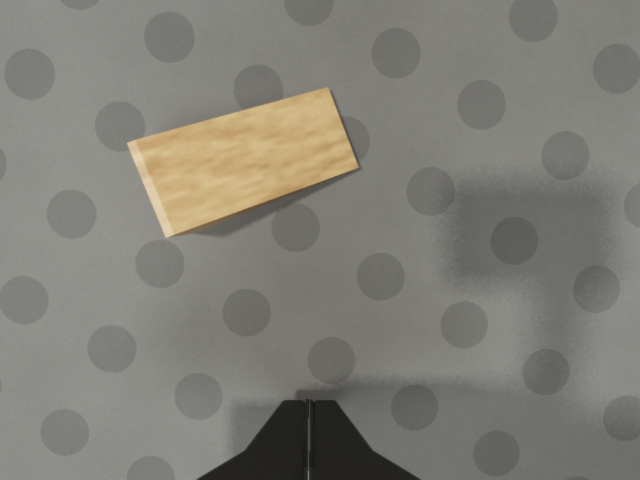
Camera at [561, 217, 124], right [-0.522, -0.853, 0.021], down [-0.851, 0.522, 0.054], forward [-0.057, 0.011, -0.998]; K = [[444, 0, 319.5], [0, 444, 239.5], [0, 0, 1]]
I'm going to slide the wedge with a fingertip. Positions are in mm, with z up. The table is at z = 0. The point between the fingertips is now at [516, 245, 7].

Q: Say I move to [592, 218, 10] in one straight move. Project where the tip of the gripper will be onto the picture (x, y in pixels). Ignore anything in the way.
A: [240, 114]

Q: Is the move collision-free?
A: No

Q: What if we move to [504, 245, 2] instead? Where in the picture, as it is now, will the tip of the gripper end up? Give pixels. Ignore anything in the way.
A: [331, 441]
